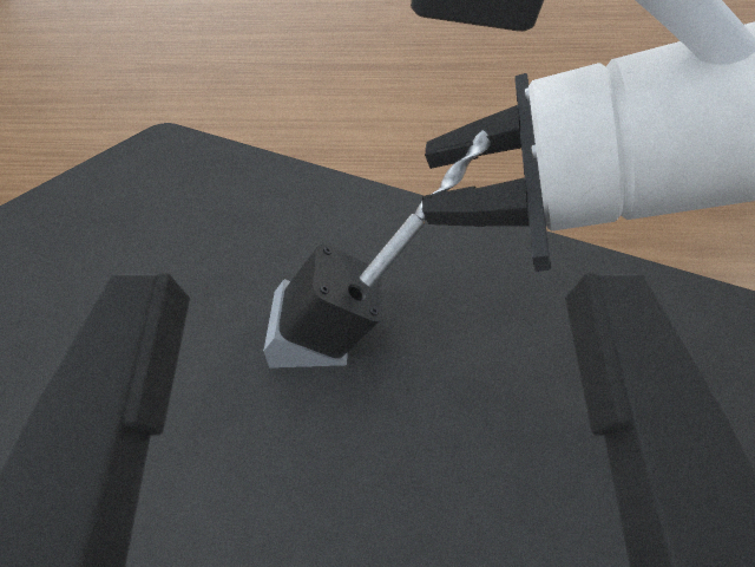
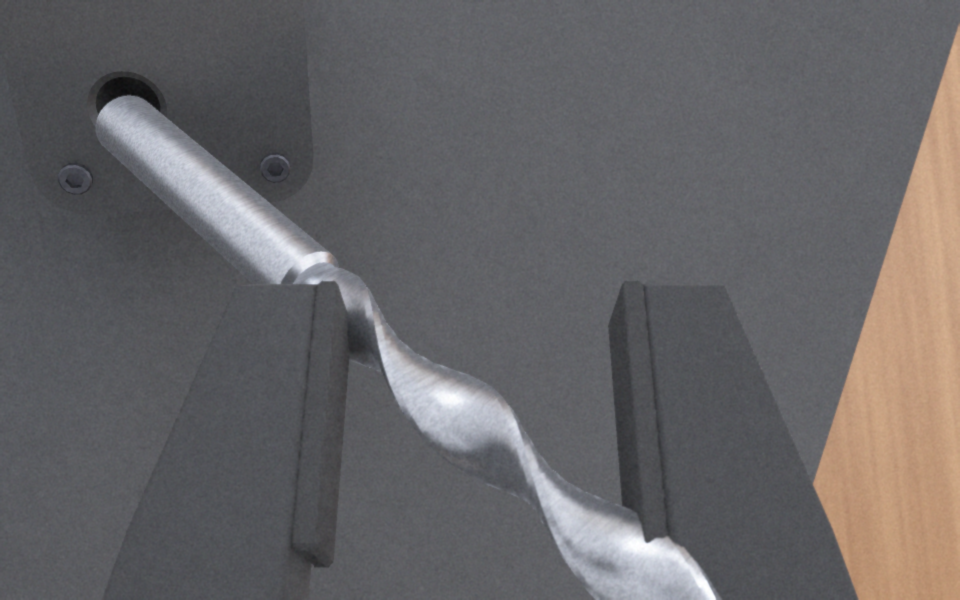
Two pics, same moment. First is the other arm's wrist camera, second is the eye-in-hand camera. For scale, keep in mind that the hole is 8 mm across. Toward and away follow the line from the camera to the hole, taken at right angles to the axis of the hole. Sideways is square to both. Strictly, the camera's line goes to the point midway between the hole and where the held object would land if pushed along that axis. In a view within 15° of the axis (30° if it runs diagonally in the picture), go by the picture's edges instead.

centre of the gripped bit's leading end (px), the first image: [364, 284]
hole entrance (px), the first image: [356, 292]
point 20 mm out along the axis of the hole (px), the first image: [381, 266]
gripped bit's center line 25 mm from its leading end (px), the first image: [399, 242]
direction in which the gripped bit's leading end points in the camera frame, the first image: [-0.64, 0.77, 0.02]
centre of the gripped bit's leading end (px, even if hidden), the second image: [123, 122]
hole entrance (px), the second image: [127, 108]
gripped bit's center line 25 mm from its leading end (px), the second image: [234, 219]
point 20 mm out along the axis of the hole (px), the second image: [109, 157]
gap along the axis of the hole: 6 mm
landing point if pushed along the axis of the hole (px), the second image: [128, 108]
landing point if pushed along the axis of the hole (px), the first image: [356, 292]

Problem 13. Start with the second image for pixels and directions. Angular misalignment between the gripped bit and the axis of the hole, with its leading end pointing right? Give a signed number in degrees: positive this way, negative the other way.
-34

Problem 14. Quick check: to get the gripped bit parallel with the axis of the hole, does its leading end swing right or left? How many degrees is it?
34° right

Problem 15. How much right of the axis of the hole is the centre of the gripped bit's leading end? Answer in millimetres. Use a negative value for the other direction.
0
